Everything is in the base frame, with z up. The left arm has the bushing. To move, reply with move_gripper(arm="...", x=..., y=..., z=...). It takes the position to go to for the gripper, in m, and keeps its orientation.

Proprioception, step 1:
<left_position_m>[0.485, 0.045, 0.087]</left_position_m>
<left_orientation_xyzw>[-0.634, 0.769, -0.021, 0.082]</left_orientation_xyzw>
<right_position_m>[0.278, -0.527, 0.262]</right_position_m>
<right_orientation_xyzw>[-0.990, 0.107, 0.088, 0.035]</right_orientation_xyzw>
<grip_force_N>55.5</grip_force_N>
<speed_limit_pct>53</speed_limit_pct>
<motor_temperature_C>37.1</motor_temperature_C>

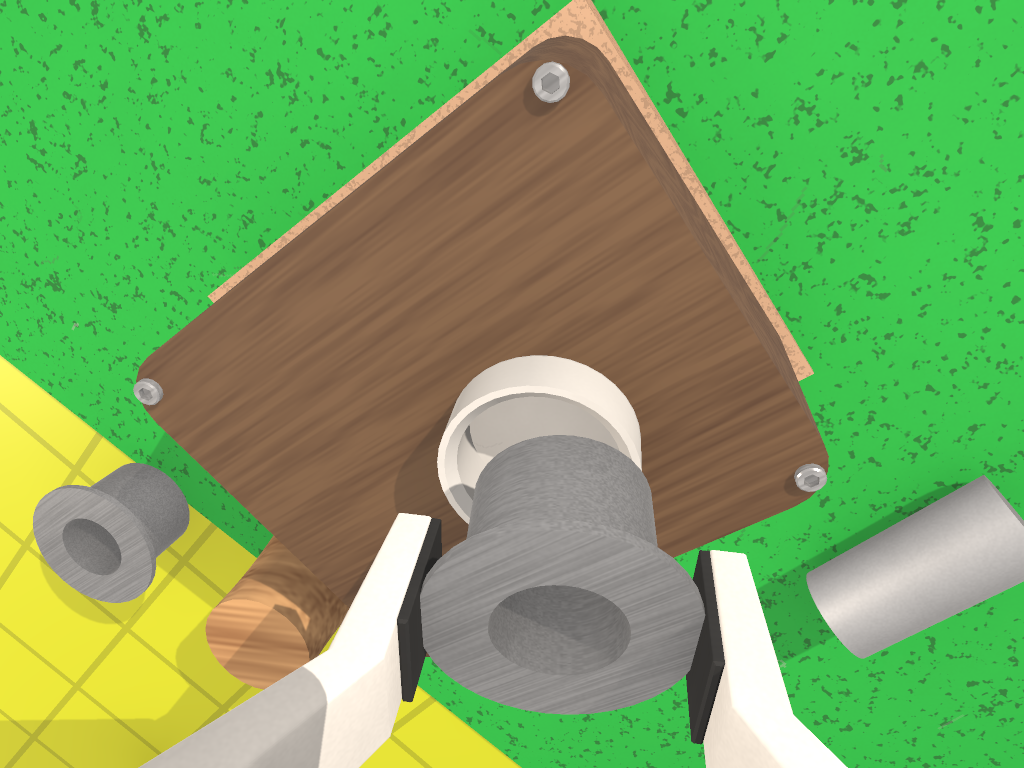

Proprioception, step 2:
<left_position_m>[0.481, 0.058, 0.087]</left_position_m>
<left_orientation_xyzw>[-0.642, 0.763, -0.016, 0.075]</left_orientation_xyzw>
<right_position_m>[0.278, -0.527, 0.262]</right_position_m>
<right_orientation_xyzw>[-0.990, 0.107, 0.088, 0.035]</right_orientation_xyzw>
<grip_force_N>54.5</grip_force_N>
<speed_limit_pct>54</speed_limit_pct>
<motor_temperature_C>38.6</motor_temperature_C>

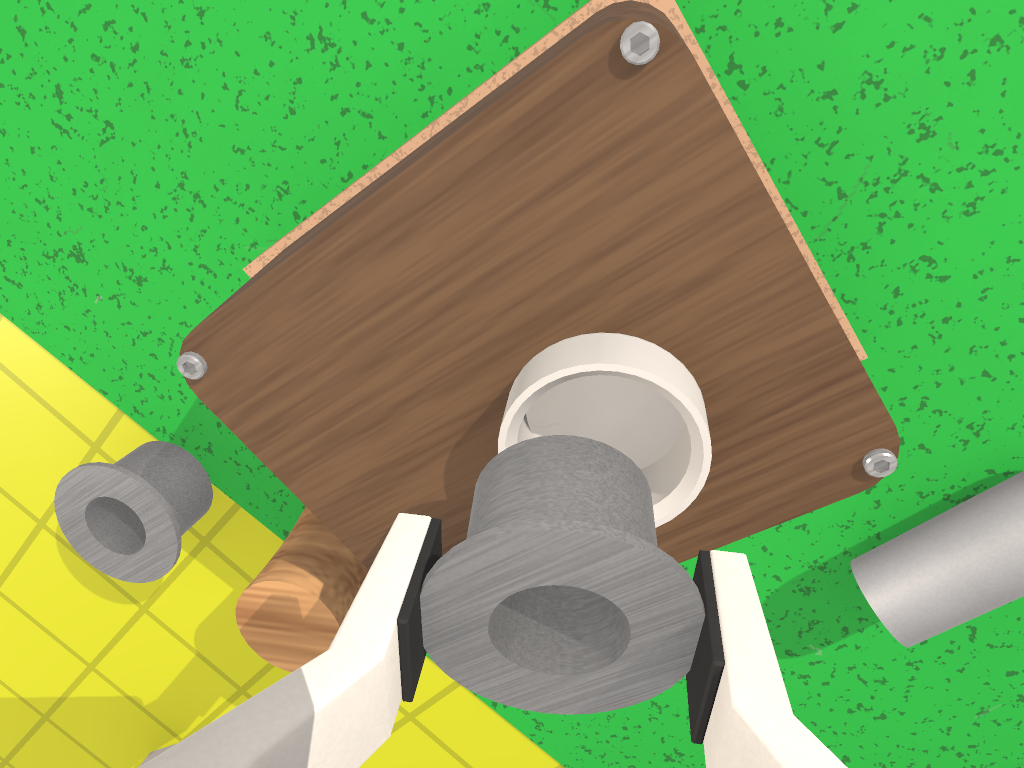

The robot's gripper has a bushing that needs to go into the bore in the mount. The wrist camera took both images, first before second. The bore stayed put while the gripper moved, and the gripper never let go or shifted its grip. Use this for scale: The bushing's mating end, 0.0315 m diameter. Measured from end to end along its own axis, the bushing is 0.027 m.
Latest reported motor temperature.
38.6 C
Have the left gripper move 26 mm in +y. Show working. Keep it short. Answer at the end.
Now at [0.481, 0.058, 0.087]
Move by [0.000, 0.026, 0.000]
x: 0.481 + 0.000 = 0.481
y: 0.058 + 0.026 = 0.084
z: 0.087 + 0.000 = 0.087
=> move_gripper(arm="left", x=0.481, y=0.084, z=0.087)
